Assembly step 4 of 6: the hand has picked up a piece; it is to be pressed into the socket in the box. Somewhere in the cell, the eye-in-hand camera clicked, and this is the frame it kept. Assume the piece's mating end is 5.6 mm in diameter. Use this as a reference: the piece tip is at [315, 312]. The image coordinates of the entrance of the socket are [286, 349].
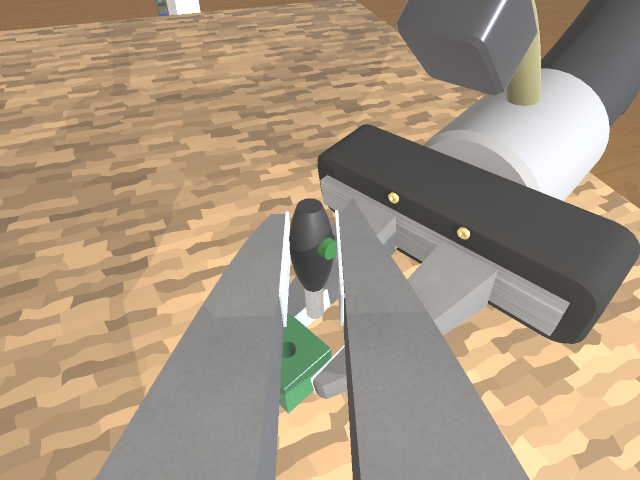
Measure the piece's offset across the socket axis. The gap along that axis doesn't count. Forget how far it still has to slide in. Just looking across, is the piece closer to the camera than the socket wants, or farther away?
farther away

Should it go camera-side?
Yes.

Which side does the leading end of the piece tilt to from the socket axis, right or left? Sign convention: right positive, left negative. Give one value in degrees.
0
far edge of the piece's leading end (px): [314, 305]
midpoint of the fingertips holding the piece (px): [312, 226]
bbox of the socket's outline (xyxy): [277, 341, 296, 357]
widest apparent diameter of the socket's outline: 19 px
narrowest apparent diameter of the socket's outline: 16 px
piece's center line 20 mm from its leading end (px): [312, 267]
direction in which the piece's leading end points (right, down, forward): [0.03, 0.75, 0.66]
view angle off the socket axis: 34°
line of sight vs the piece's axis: 38°
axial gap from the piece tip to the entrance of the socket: 14.7 mm
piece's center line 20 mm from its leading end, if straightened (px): [312, 267]
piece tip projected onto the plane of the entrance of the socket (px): [316, 339]
